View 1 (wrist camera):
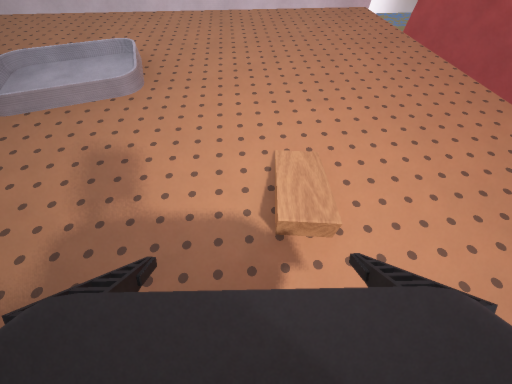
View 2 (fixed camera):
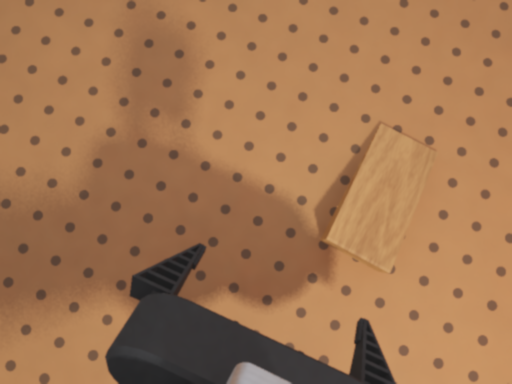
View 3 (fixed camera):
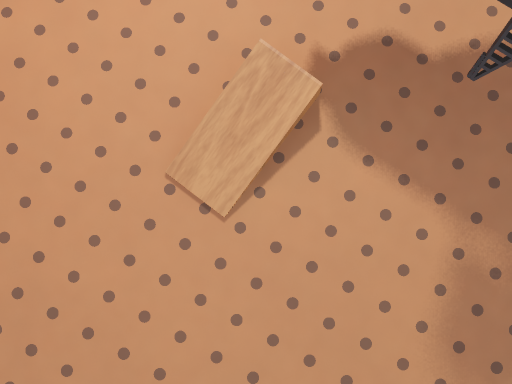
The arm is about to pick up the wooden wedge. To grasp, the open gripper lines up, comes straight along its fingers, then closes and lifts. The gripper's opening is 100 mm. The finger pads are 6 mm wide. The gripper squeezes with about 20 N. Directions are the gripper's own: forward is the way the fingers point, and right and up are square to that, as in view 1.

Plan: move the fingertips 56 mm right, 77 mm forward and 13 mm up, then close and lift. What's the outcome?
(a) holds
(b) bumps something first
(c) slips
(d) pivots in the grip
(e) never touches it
a

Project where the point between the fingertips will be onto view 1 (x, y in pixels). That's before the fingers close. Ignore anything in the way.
[316, 196]
